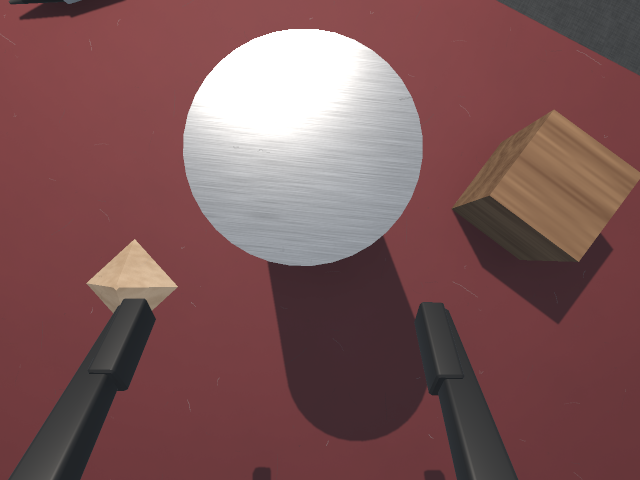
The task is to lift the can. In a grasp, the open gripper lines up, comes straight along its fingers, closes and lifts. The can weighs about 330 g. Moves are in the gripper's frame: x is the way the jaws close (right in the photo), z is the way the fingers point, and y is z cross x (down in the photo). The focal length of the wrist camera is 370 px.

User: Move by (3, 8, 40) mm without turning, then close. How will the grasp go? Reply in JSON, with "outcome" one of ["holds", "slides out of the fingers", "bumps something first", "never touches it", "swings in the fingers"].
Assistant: {"outcome": "slides out of the fingers"}

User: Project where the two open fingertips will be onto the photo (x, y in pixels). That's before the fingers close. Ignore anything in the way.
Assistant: (203, 232) and (399, 234)

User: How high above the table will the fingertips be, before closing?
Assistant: 89 mm

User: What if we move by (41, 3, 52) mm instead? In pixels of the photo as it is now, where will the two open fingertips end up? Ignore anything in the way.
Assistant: (309, 200) and (498, 202)

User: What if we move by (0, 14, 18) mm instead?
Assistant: (183, 290) and (399, 292)

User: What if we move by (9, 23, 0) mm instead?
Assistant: (204, 353) and (433, 356)

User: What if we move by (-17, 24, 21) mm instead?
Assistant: (144, 300) and (345, 302)

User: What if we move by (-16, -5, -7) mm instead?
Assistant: (69, 319) and (357, 323)

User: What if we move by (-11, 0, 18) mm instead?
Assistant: (136, 259) and (369, 261)

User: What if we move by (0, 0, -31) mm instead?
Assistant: (100, 430) and (443, 435)
